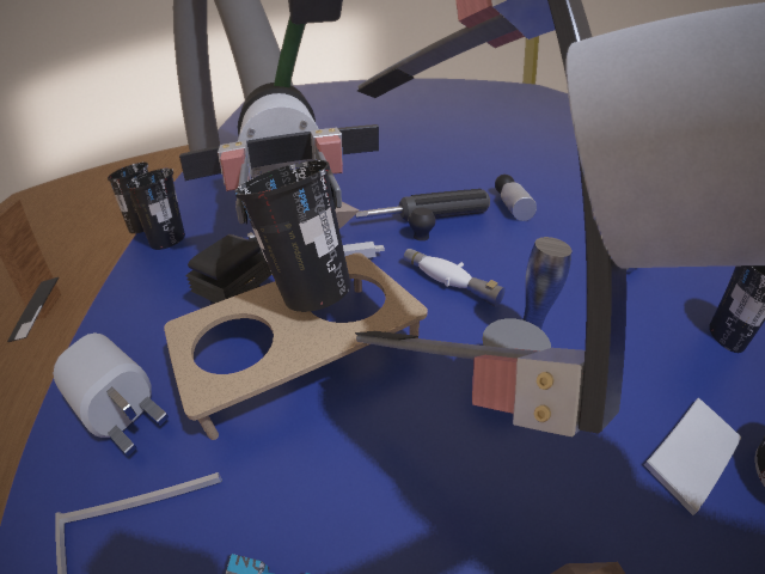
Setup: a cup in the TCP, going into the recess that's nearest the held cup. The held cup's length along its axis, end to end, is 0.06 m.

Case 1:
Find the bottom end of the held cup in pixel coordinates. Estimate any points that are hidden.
(317, 291)

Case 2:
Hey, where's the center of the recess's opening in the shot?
(345, 296)

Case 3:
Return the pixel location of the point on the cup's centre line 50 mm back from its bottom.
(287, 196)

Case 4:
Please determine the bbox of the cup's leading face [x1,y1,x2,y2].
[284, 273, 350, 311]

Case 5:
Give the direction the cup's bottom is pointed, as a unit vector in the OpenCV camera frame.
[0.20, 0.83, 0.52]

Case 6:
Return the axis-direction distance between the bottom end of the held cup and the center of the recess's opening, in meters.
0.0071 m

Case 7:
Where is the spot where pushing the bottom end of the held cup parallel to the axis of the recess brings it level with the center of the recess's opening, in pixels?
(318, 302)

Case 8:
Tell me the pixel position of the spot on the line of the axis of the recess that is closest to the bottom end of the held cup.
(344, 285)

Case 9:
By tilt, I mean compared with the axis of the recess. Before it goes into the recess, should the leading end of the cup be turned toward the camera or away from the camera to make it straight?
away

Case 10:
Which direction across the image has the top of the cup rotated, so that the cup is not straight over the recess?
Left

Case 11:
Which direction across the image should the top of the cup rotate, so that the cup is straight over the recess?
Right

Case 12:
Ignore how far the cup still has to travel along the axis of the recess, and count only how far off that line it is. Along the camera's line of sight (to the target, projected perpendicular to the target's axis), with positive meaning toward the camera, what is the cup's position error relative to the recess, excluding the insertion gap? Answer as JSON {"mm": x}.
{"mm": 2.6}

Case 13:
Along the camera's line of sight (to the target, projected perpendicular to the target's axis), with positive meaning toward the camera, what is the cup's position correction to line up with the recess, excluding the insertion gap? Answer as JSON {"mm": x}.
{"mm": -2.6}

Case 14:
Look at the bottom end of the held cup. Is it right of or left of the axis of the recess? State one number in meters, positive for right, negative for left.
-0.0140

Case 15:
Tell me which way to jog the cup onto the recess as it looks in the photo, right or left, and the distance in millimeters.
Right, 14.0 millimeters
